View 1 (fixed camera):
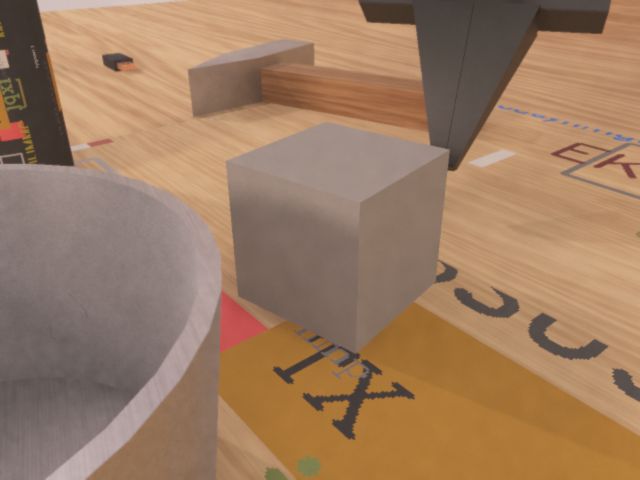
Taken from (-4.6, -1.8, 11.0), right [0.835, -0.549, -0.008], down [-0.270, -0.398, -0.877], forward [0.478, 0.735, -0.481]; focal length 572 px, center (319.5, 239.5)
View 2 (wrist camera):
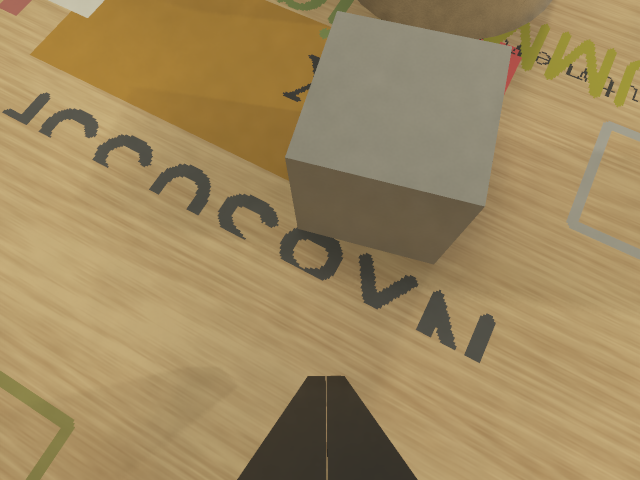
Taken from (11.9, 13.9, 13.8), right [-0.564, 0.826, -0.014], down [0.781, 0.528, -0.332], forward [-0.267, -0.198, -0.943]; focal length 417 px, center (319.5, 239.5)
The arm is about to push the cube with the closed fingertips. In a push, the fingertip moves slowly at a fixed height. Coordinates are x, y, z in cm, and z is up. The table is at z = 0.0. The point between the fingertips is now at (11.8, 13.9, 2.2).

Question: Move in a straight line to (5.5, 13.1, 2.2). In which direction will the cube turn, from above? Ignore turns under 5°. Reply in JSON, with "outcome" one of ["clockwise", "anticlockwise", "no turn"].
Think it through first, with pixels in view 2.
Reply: The push goes from (326, 384) to (419, 187).
In view 2, it goes mostly up.
The center of mass is at (390, 150). Projected to the push's height, it's at (389, 154).
The push's line passes right of the center of mass.
Pushing up, right of the center of mass, turns it counterclockwise.
Answer: {"outcome": "anticlockwise"}
